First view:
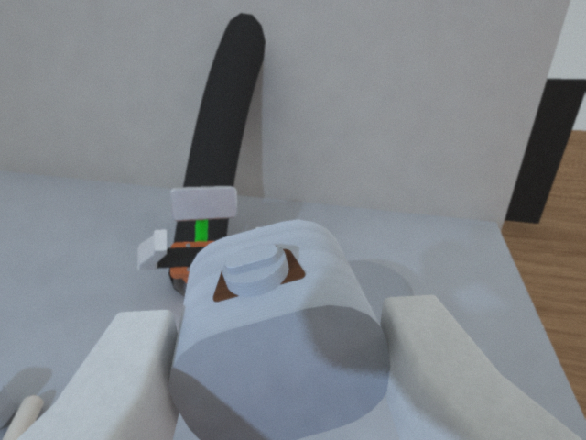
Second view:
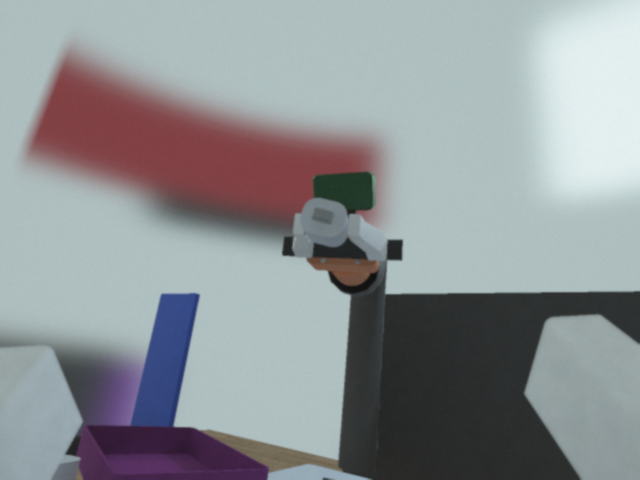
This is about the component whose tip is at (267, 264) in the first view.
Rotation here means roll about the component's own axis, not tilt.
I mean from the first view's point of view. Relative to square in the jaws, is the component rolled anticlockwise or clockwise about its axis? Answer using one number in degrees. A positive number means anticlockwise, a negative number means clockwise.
12

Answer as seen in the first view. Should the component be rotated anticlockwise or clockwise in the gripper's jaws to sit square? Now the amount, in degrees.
12° clockwise

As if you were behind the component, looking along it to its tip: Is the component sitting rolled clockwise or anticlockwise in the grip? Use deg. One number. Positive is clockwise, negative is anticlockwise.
-12

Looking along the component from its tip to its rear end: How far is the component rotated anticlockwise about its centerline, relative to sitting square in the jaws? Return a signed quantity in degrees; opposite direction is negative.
-12
